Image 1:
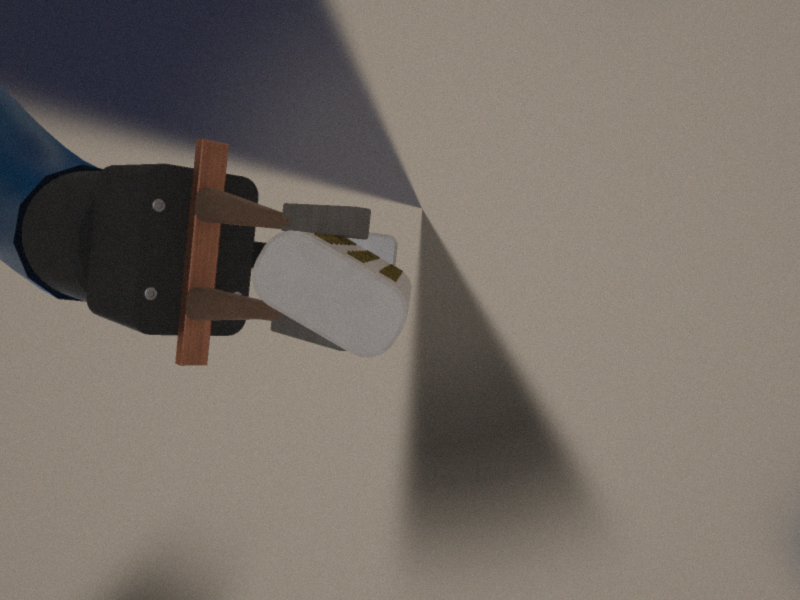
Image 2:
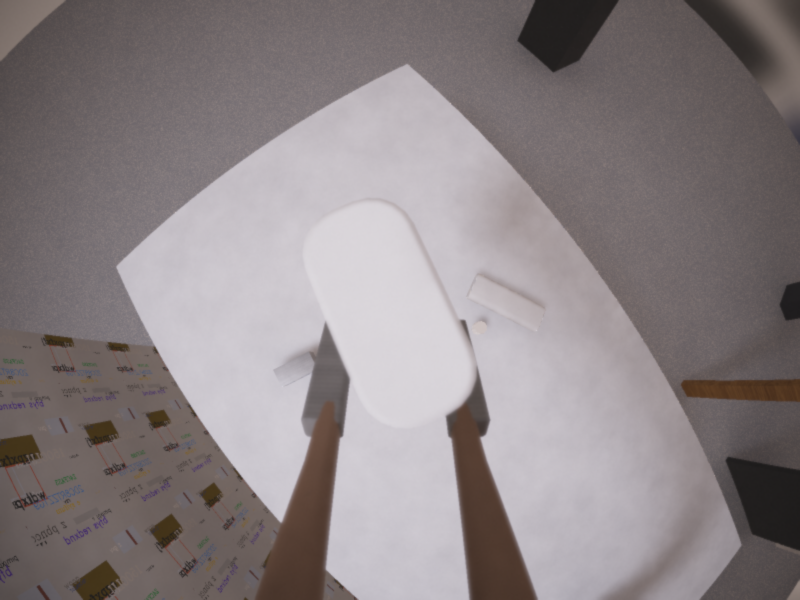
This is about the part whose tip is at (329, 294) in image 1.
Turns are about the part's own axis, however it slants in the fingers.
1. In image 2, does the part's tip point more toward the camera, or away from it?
away
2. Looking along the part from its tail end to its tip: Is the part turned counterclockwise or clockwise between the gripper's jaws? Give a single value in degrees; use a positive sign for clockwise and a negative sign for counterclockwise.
-24
